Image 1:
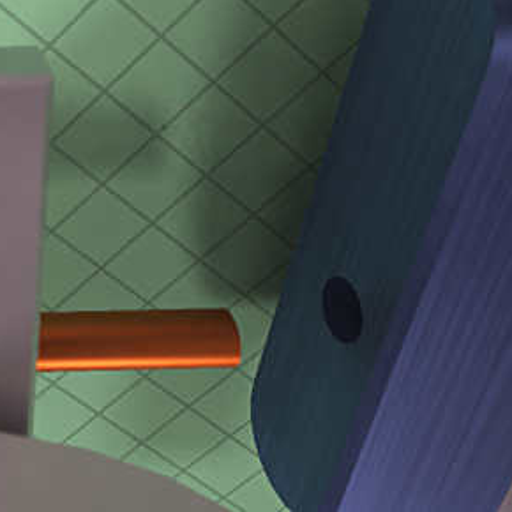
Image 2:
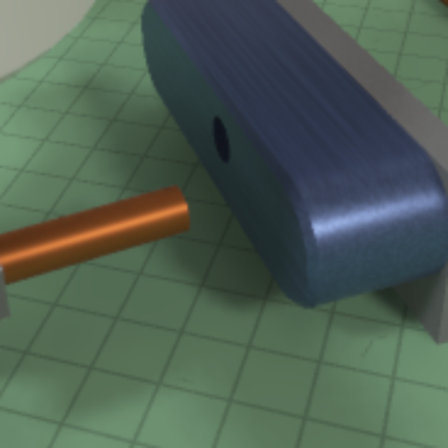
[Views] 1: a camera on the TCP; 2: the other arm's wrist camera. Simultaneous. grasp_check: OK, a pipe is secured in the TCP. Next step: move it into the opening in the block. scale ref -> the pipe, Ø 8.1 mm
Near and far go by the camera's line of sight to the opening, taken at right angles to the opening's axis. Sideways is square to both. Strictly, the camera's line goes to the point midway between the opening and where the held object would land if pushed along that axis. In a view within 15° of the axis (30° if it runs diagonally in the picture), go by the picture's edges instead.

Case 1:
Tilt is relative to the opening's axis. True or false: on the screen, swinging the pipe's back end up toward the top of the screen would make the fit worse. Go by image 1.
False
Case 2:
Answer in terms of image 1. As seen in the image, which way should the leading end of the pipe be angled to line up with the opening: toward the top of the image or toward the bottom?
bottom
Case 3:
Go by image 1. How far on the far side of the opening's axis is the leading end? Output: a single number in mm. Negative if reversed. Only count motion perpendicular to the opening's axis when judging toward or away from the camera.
10.2
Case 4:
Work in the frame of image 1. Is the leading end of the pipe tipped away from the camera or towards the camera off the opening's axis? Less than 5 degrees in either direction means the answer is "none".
none
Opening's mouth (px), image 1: [341, 309]
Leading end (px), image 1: [228, 337]
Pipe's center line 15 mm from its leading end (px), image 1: [125, 339]
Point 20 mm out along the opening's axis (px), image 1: [195, 304]
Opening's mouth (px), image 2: [221, 139]
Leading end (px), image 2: [180, 208]
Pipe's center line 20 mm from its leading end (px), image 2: [66, 241]
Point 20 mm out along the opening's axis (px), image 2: [112, 163]
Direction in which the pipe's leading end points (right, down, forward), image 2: [0.93, -0.23, 0.30]
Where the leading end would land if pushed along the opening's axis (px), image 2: [242, 193]
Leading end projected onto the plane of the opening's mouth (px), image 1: [303, 339]
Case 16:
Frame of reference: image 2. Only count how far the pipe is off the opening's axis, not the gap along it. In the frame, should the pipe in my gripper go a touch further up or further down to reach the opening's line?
up
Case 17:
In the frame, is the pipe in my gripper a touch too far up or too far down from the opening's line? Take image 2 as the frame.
down
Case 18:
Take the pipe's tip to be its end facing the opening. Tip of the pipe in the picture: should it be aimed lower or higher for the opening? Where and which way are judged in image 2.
lower
